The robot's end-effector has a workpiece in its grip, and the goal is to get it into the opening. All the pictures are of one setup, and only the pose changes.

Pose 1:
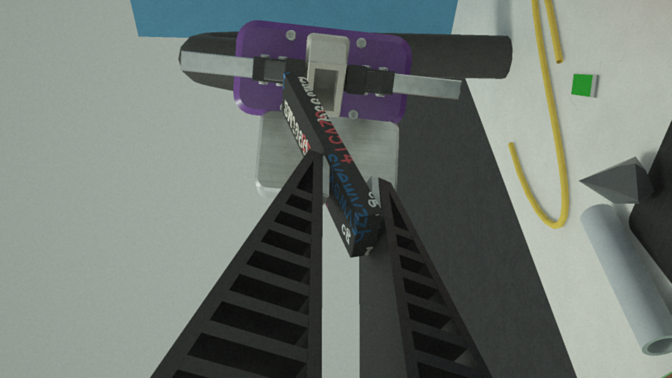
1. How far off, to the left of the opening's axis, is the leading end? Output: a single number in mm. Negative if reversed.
12.2
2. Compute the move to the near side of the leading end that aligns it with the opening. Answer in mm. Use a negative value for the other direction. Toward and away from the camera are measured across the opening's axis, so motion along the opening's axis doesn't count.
-3.7
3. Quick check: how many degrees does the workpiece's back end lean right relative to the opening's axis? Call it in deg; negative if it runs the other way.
19
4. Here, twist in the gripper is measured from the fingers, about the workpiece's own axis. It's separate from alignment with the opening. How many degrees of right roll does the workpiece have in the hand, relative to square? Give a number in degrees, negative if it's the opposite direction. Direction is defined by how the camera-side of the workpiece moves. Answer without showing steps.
-21

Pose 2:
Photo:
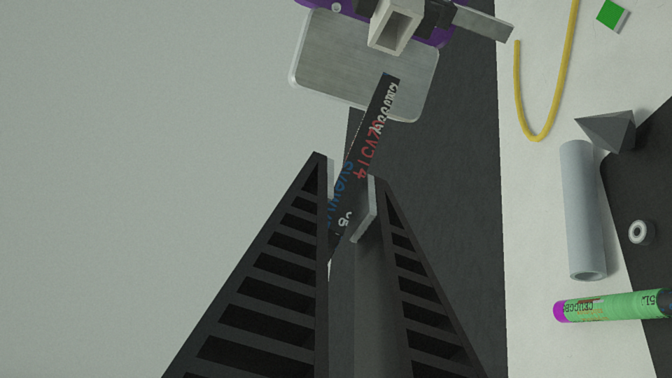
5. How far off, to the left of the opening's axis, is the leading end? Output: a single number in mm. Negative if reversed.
1.5
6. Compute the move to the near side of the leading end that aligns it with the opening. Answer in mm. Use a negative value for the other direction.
4.1
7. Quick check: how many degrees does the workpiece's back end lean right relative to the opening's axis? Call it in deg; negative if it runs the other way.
-9
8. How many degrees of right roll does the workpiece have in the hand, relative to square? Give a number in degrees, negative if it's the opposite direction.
-9

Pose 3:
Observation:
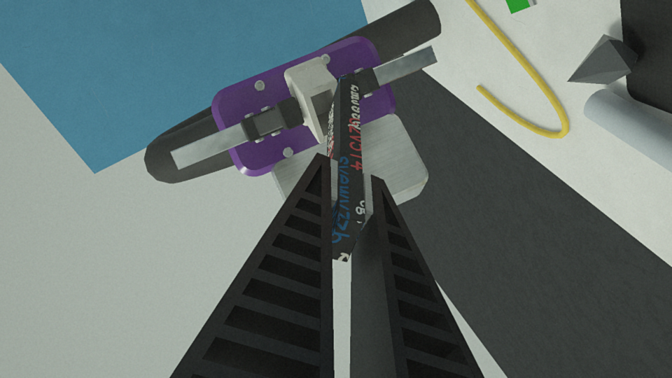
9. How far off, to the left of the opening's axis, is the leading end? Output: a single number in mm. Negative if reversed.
-5.0
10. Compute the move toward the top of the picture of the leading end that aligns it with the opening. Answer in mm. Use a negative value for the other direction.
-6.8
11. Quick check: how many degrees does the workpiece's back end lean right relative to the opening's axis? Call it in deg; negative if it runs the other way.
-18
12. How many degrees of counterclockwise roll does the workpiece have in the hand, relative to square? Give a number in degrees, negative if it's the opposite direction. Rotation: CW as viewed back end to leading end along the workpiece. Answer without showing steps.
10

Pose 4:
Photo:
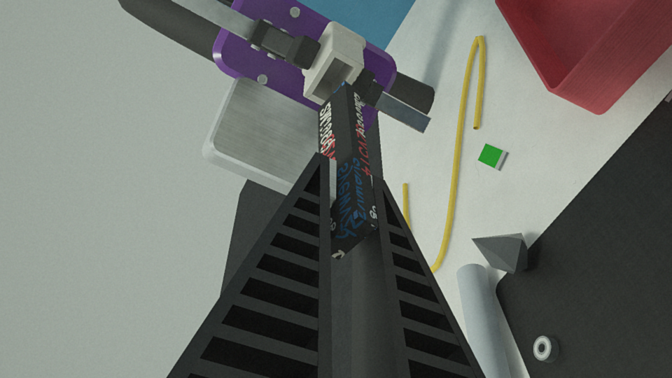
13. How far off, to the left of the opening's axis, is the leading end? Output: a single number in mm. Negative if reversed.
-1.8
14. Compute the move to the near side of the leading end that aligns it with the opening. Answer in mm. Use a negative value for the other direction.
3.9
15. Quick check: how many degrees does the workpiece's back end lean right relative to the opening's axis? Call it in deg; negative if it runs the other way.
2
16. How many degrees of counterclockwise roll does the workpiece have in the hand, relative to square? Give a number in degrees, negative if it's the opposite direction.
-14

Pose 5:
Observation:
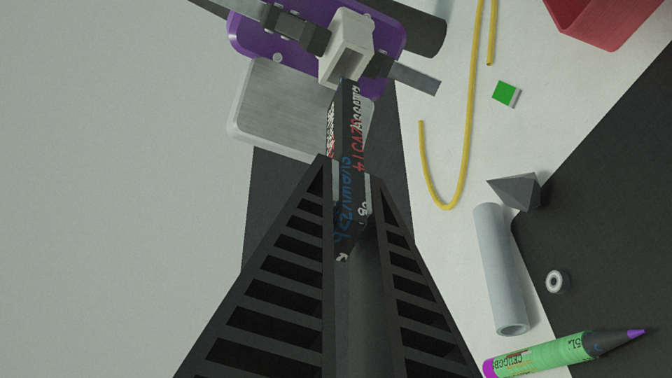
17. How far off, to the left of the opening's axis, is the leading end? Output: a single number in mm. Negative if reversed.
1.6
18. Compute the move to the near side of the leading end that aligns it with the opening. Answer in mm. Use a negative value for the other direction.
-2.1
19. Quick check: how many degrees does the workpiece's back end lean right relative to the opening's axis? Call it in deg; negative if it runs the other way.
-1
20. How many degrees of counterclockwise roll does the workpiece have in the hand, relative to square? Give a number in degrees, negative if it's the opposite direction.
6

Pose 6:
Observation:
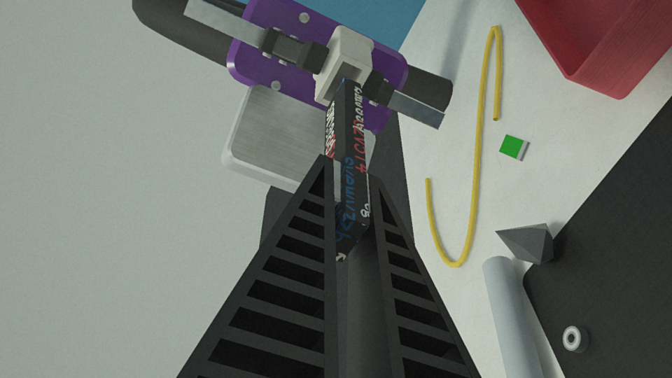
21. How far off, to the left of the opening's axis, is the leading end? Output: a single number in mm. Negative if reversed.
0.0
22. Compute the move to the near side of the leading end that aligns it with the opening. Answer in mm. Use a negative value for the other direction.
0.0
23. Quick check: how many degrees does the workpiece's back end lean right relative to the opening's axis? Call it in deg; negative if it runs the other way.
0
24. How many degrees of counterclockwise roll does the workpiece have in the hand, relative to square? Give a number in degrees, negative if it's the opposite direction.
0
